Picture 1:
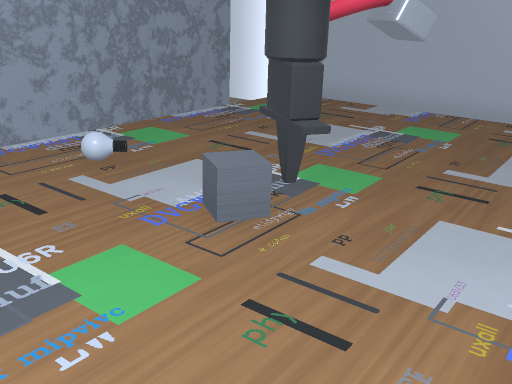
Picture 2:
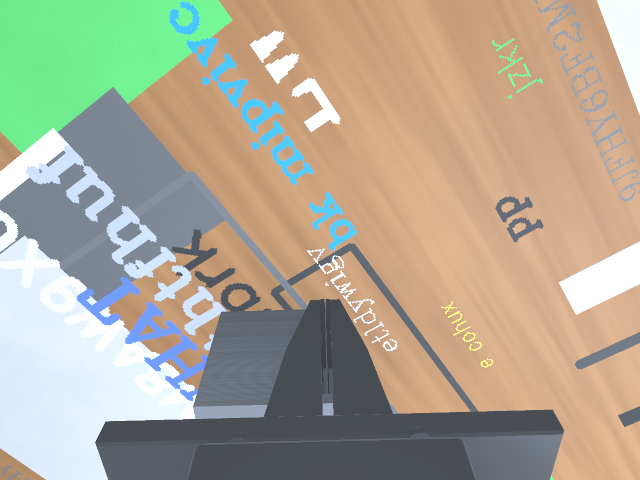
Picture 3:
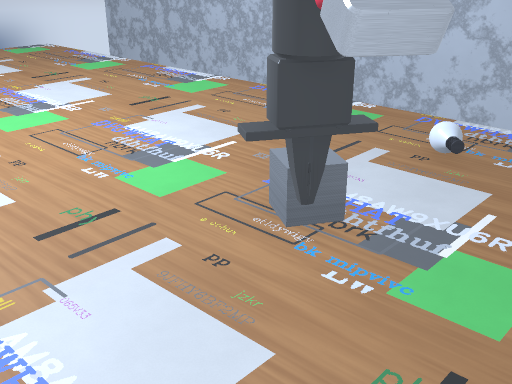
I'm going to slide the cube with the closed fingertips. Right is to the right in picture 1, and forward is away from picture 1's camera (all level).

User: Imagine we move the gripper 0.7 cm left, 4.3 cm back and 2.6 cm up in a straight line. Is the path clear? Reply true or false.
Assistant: true
